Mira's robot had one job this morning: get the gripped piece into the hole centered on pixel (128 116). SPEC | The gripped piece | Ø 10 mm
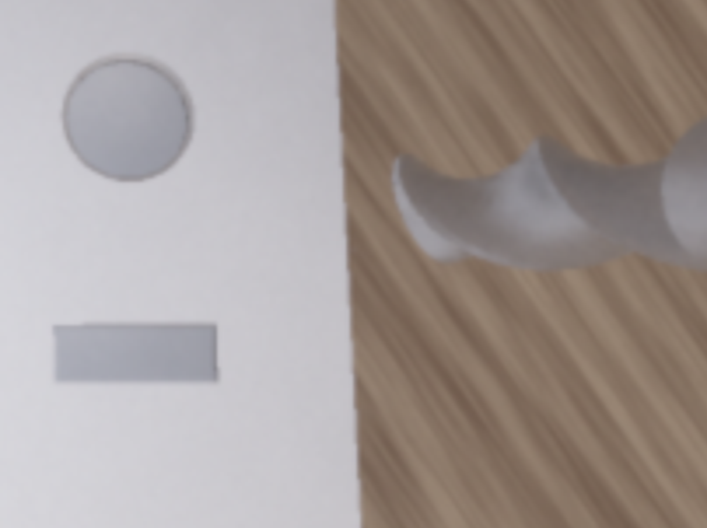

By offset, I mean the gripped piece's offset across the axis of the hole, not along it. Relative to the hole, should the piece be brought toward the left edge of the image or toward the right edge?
It should be brought toward the left edge.
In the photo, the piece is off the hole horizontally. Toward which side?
The right side
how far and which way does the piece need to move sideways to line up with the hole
21 mm left
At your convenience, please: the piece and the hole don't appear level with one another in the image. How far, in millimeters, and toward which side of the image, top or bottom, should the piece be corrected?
Toward the top, 15 mm
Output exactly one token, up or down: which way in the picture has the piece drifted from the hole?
down
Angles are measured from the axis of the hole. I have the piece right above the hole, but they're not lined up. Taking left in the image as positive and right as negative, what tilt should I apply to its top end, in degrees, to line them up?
9.7°
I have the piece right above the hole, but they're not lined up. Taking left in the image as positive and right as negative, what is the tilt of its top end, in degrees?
-9.7°
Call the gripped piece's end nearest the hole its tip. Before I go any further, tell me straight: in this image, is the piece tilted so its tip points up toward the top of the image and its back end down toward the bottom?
Yes
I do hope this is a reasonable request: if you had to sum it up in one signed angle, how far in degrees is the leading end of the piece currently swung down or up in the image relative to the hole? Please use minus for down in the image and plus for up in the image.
+7.4°
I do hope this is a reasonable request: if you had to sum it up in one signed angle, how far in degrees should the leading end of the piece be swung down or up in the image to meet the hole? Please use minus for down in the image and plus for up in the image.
-7.4°
